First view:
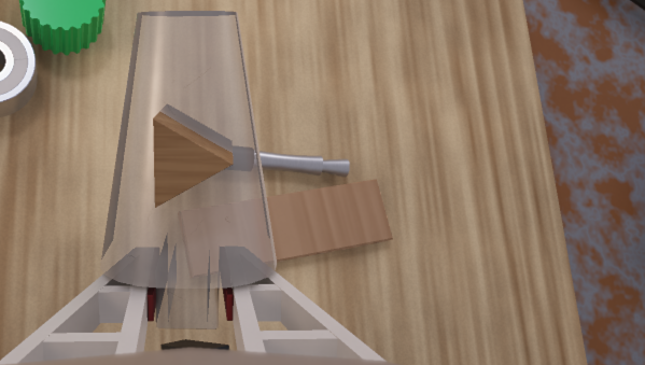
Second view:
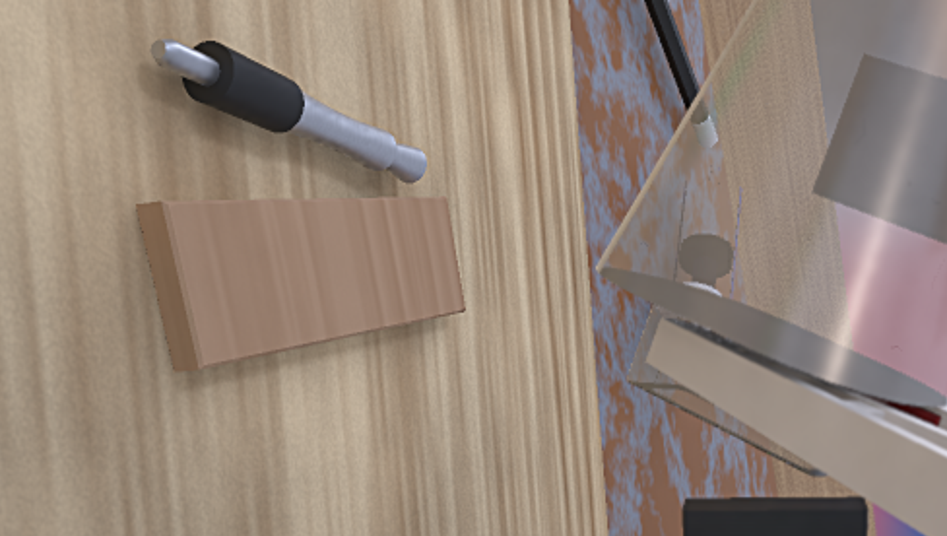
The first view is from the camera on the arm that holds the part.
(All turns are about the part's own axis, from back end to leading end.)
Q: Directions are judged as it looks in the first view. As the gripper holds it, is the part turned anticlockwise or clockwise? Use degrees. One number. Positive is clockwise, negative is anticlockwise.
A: 4
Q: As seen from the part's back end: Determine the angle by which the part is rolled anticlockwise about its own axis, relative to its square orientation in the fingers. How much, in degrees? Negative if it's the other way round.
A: -4
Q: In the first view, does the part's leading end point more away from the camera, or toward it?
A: away
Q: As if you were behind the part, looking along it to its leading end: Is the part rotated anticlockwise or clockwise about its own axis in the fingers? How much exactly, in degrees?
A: clockwise, 4°
